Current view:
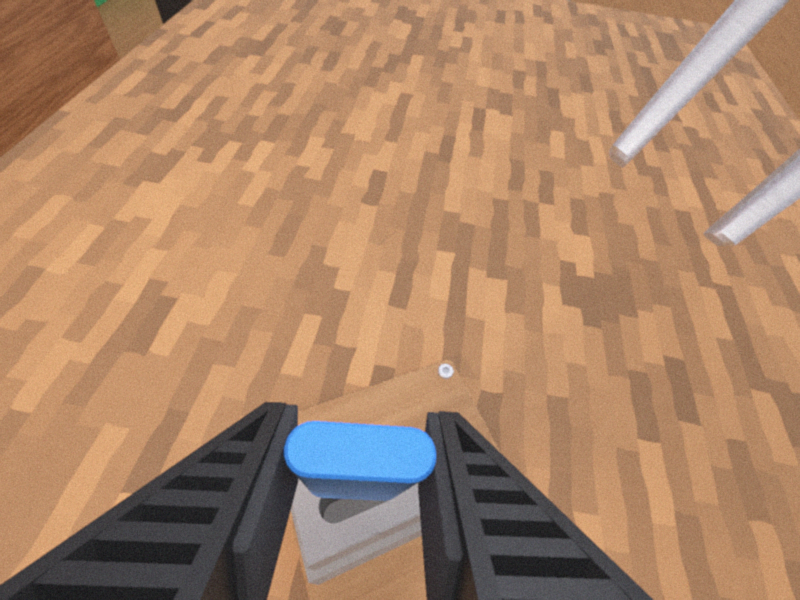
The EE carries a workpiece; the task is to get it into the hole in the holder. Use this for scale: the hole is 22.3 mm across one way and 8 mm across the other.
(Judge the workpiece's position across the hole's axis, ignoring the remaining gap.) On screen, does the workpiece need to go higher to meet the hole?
No

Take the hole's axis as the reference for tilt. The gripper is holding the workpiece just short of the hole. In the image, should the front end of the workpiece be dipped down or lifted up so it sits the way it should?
down

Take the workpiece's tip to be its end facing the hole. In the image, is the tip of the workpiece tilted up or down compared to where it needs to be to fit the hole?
up

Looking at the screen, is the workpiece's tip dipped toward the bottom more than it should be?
No

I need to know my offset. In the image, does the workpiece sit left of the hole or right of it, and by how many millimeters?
Left of it, 2 mm

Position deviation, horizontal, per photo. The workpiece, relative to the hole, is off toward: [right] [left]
Left

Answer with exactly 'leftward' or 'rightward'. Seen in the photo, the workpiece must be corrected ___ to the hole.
rightward

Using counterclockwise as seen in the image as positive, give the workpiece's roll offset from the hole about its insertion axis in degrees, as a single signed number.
-24

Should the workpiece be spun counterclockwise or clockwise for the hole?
Counterclockwise

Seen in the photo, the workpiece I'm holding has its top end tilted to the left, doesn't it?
No

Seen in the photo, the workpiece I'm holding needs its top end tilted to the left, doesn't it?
Yes

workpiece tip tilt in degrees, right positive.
-2
